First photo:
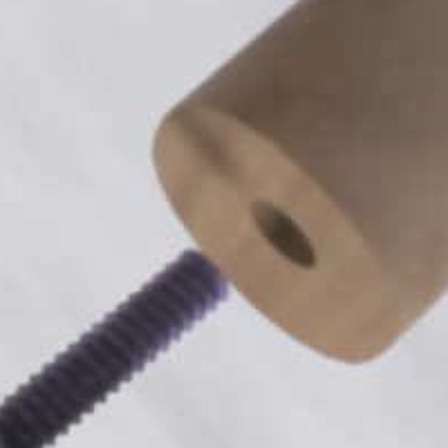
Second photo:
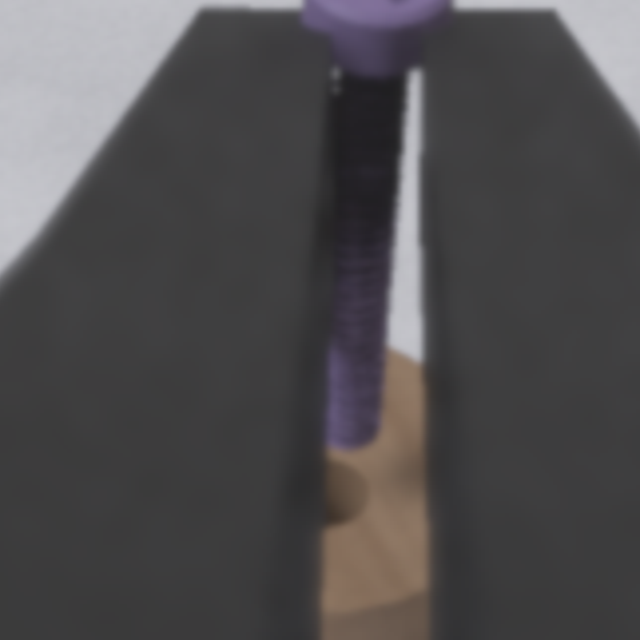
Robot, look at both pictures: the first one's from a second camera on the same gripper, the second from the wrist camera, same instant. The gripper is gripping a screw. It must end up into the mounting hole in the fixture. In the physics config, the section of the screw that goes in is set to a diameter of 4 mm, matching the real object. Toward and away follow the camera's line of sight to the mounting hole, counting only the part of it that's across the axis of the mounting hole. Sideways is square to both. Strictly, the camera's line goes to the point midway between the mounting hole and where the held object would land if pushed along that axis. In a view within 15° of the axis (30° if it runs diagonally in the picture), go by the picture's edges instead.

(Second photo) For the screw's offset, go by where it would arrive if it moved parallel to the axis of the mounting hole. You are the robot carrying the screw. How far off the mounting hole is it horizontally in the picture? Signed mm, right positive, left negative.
+1 mm
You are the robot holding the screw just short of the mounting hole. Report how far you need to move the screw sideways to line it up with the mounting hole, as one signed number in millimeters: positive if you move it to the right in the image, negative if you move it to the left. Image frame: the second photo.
-1 mm
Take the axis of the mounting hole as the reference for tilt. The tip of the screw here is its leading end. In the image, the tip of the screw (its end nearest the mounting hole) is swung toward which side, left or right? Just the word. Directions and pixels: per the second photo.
left
